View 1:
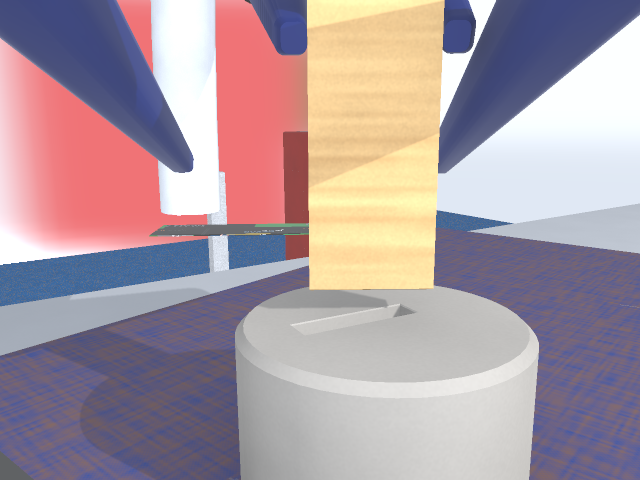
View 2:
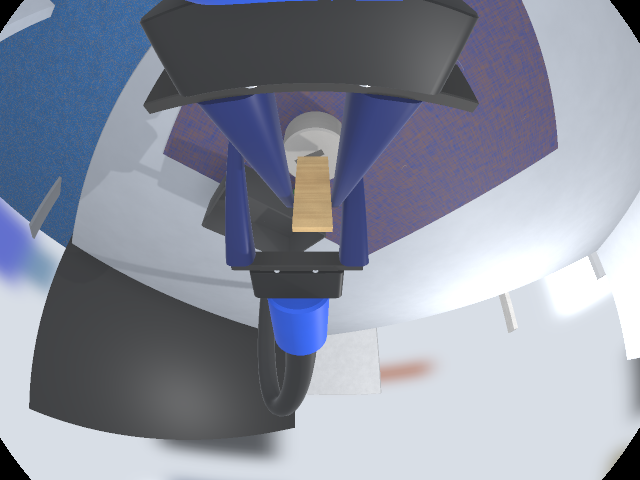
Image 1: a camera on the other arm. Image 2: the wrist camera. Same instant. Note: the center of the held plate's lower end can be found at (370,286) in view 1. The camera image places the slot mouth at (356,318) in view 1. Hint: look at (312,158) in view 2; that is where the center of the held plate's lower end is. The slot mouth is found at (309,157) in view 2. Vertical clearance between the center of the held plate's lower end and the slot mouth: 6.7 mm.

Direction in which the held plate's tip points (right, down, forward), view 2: [-0.01, -0.82, 0.57]
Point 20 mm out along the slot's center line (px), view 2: (308,170)

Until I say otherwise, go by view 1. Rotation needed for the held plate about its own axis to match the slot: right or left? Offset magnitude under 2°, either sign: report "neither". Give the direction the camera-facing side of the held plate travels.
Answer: Right
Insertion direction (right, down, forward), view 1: [0.01, 0.98, 0.21]
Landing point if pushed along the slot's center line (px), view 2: (312,154)
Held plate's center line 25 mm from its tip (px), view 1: (371,180)

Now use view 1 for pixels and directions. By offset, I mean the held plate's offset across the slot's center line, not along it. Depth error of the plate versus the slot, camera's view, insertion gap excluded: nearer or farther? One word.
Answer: farther

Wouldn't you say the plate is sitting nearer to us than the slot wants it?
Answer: No
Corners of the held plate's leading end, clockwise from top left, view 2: (297,156), (327,156), (327,161), (297,161)
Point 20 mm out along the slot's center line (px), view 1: (356,234)
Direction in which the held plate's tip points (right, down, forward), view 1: [0.00, 0.98, 0.20]
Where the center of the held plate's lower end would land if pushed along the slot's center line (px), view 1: (369,313)
